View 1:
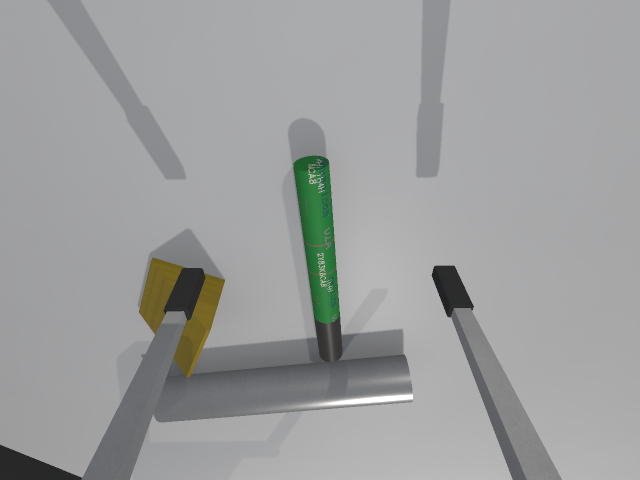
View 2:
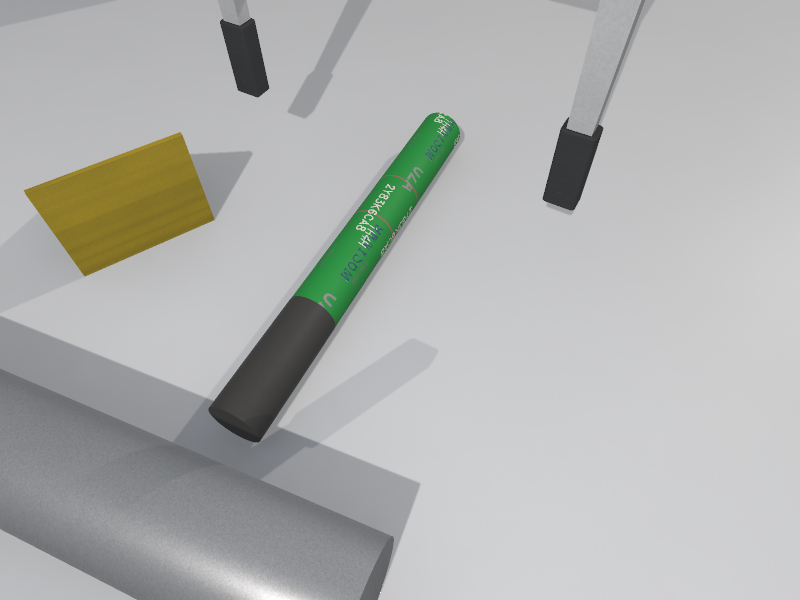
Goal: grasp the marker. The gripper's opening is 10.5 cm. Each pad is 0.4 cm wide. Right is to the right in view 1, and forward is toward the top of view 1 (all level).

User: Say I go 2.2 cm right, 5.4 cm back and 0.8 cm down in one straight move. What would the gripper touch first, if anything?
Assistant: Nothing
